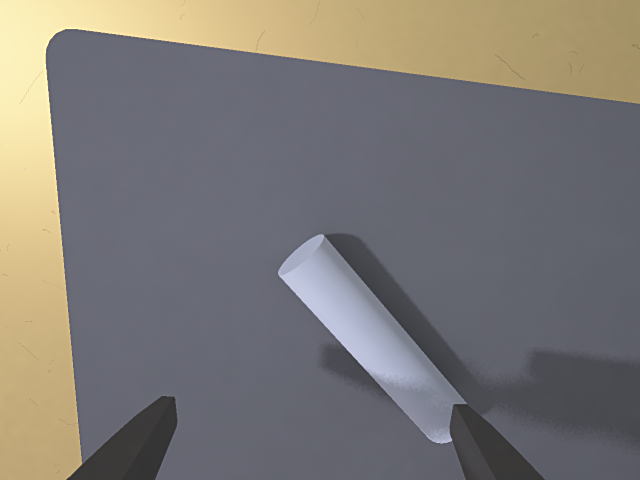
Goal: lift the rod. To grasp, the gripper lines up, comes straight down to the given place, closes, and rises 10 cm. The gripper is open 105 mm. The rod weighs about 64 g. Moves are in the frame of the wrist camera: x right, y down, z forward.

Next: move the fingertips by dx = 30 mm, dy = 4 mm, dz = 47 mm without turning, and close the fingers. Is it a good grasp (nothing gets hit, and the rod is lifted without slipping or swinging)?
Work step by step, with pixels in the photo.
Open fingertips: [271, 377] and [480, 382]
Their height above the table: 17 mm
Way in: clear.
The fingers overlap it by 10 mm from their tips.
They meet a corner or a slope.
That's too steep for friction to hold.
Answer: No.

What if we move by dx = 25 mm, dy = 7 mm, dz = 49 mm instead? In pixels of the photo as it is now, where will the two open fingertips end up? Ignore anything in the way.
[261, 380] and [467, 385]

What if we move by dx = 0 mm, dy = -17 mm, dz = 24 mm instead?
[196, 347] and [432, 353]
